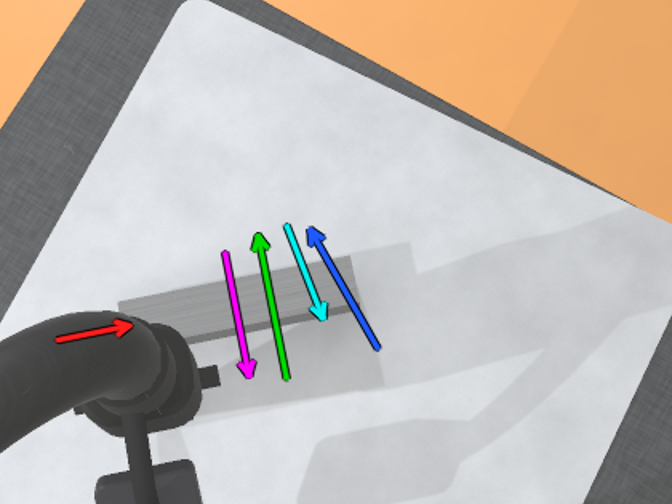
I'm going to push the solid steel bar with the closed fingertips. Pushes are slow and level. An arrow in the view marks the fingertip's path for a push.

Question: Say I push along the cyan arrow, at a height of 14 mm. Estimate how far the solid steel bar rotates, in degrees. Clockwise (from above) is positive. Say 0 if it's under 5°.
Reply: 29
